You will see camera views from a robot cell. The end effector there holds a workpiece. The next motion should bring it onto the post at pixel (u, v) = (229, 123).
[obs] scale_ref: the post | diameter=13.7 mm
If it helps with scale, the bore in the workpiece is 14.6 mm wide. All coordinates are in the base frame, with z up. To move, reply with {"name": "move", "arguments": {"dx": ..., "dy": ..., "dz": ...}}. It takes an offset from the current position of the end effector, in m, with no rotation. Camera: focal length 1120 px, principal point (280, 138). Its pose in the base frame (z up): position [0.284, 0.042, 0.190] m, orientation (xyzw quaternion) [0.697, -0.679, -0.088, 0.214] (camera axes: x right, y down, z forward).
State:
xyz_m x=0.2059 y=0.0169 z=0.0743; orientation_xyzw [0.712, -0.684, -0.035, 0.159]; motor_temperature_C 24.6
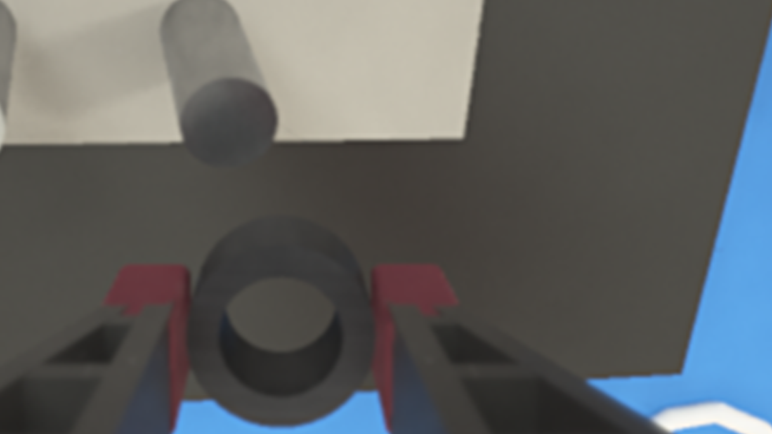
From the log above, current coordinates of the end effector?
x=0.2059 y=0.0169 z=0.0743
